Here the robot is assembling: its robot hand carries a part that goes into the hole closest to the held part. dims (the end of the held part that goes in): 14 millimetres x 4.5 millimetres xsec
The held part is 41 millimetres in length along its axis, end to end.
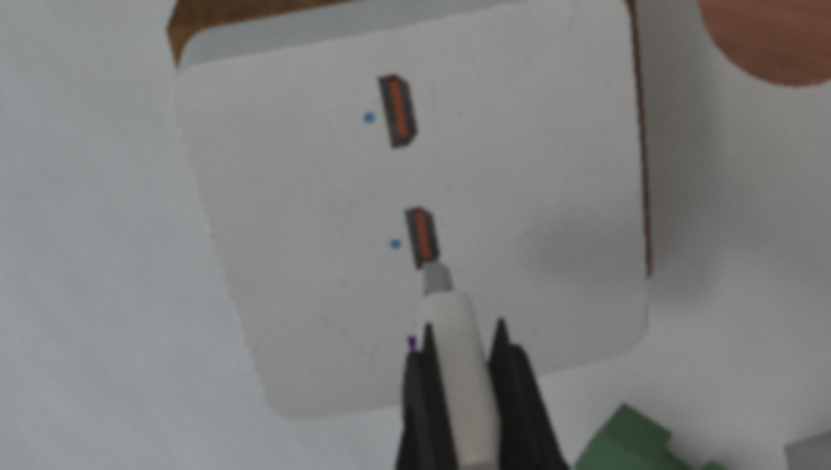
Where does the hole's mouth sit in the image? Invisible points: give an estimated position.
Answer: [423, 238]
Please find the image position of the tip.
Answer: [435, 287]
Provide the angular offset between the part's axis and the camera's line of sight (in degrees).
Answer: 49°
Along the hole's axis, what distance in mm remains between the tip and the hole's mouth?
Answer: 15.6 mm
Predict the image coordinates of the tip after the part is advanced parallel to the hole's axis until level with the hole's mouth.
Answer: [424, 237]
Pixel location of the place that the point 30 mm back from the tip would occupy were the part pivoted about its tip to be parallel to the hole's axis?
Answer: [461, 405]
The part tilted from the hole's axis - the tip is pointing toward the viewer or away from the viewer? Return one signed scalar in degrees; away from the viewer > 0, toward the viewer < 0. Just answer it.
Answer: -10
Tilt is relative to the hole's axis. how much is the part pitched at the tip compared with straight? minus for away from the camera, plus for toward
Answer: +10°
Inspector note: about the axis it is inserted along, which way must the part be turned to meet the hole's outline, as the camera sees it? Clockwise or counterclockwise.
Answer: counterclockwise
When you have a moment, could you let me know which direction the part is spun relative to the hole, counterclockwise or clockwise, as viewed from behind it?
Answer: Clockwise
